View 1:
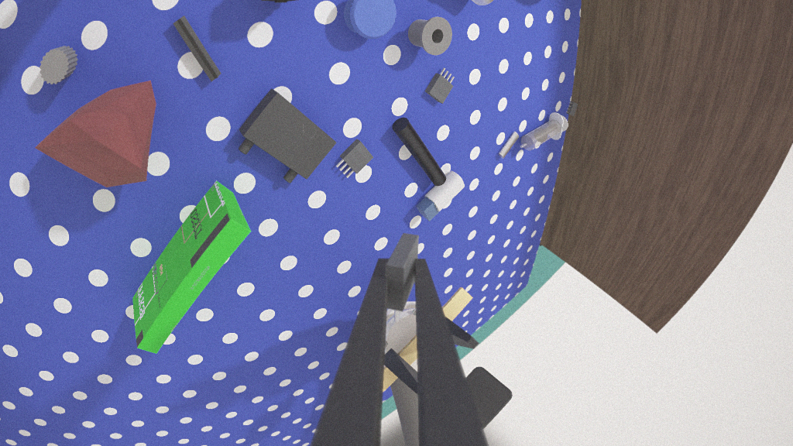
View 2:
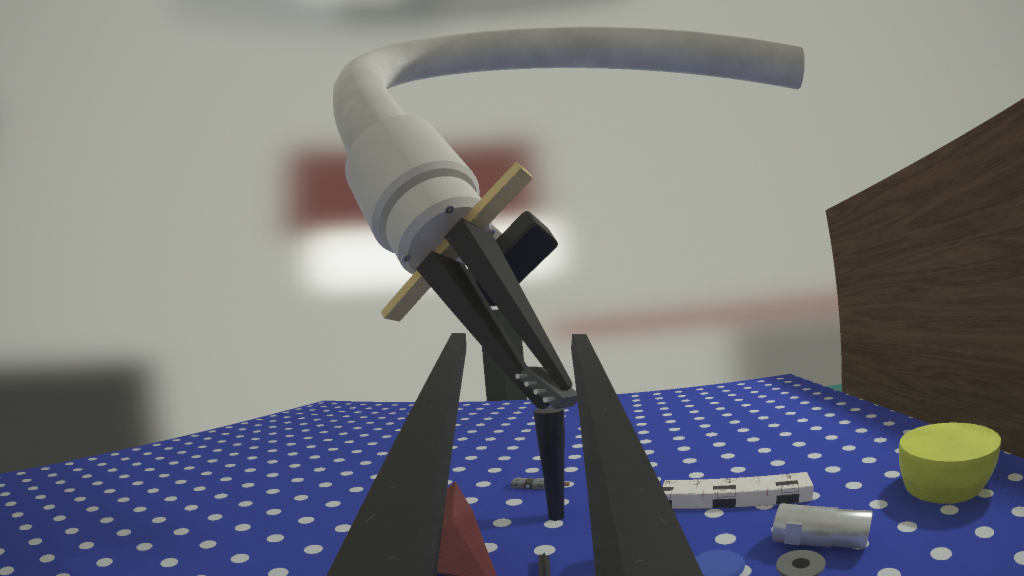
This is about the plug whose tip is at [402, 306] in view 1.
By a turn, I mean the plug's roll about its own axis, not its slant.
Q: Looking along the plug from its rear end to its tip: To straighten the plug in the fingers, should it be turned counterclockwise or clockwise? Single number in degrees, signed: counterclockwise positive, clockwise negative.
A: 15

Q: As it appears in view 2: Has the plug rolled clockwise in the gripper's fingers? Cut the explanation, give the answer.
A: no
